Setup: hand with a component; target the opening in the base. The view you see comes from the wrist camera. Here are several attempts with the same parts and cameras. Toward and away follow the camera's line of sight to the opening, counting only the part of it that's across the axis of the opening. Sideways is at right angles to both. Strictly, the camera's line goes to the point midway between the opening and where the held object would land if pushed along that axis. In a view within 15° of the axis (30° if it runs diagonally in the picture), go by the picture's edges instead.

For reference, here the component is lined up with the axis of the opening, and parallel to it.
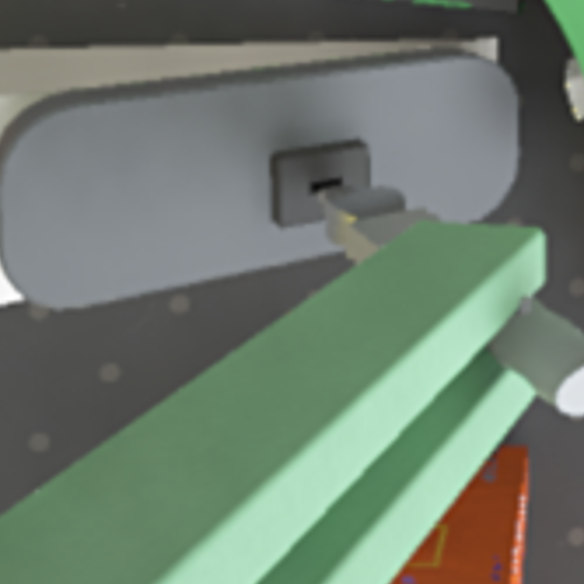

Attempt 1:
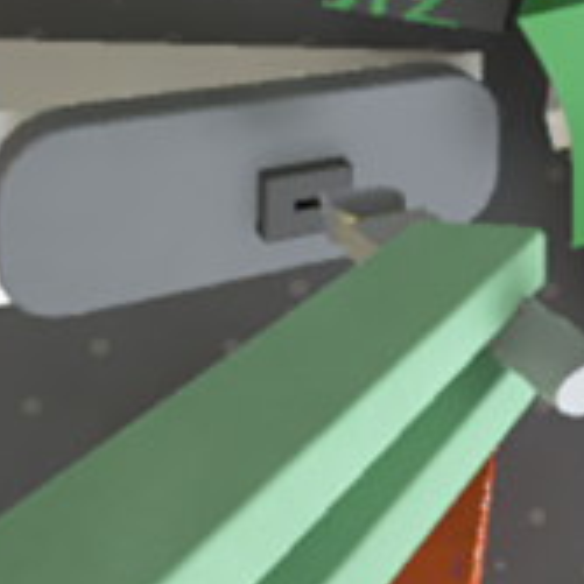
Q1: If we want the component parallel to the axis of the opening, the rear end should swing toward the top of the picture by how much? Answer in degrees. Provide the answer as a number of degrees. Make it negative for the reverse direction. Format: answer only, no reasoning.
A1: -5.8
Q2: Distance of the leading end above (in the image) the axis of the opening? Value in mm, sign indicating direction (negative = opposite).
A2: 5.2
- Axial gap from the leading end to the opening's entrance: 9.4 mm

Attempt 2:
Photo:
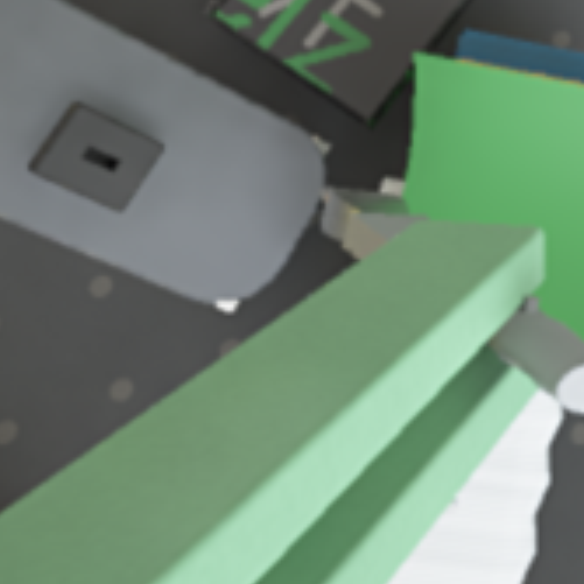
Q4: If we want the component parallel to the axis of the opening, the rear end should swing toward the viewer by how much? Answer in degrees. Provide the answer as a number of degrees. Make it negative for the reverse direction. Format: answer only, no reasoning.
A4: 0.0
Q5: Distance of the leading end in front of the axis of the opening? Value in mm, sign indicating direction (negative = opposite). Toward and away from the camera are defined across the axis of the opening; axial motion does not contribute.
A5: -24.0
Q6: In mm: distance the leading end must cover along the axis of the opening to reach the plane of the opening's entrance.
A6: Hard to tell when looking along the axis: probably 1 to 20 mm. A look from the side would settle it.

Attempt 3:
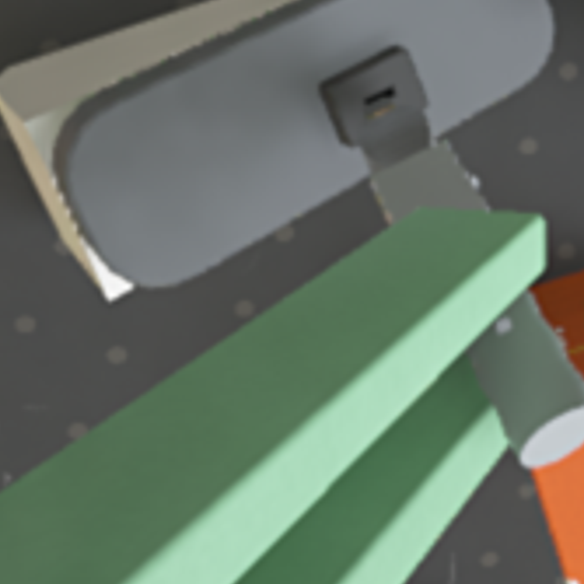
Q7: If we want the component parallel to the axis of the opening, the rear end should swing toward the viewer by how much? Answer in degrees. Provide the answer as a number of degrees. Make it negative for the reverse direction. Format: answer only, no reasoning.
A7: -2.0
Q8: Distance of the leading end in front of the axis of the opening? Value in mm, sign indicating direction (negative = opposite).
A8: 1.2
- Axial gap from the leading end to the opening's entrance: 2.3 mm

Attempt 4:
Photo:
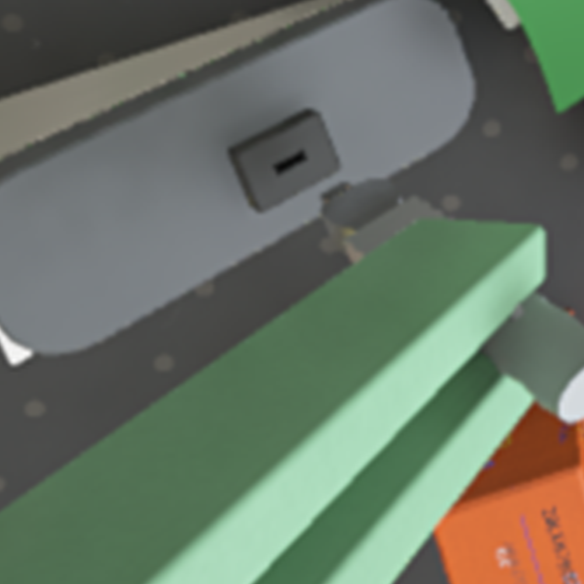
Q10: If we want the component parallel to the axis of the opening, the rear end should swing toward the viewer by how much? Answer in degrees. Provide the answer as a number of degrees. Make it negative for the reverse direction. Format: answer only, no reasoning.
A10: -1.5
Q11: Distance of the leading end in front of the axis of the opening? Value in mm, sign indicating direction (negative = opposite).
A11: -3.0
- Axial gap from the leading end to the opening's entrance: 9.3 mm

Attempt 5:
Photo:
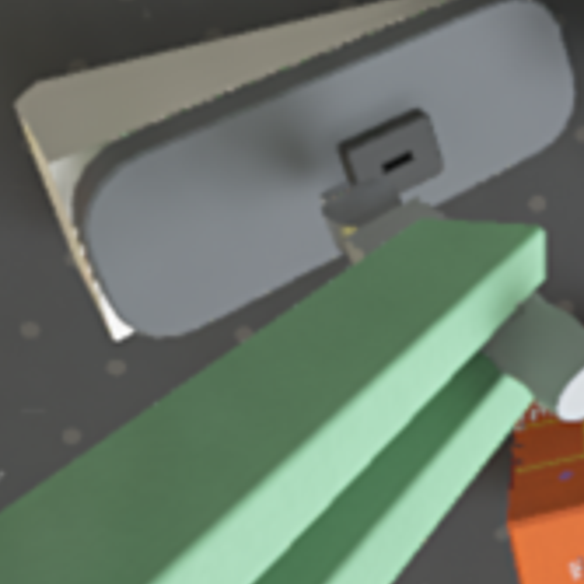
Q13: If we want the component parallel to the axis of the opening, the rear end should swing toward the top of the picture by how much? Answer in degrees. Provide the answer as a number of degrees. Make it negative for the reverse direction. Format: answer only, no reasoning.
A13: -3.8
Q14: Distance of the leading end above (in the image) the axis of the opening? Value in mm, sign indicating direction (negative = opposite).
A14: -1.7
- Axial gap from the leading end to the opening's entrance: 0.2 mm

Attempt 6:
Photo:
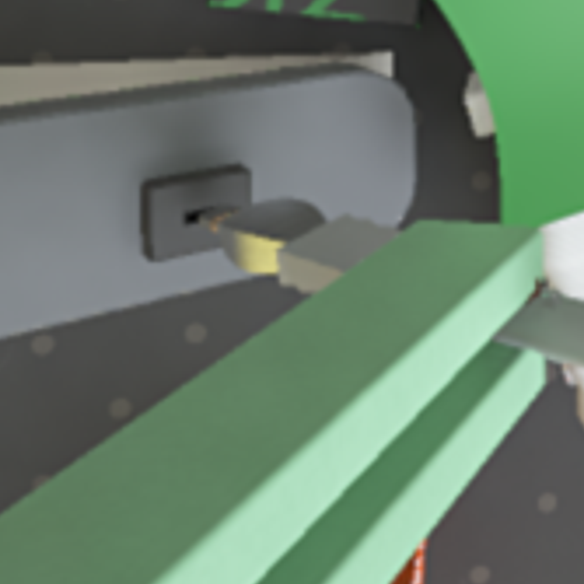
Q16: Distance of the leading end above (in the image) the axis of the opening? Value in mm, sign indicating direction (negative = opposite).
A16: 1.1
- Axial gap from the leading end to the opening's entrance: 3.3 mm

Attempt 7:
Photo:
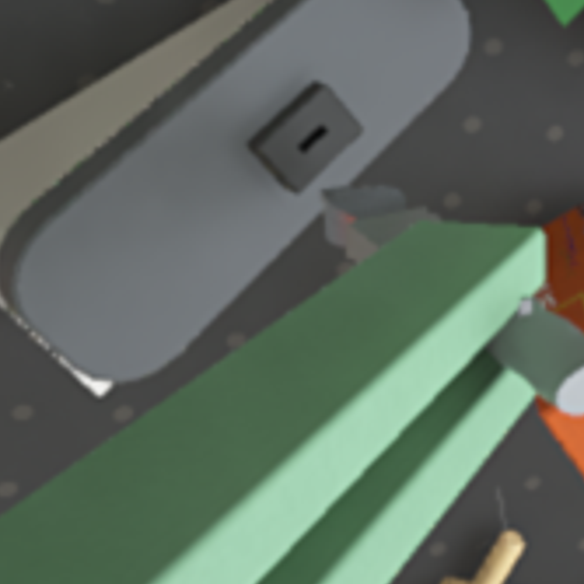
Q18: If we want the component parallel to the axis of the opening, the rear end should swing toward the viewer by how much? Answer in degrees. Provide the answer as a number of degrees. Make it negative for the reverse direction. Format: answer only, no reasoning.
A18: -5.3
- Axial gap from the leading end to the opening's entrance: 6.0 mm
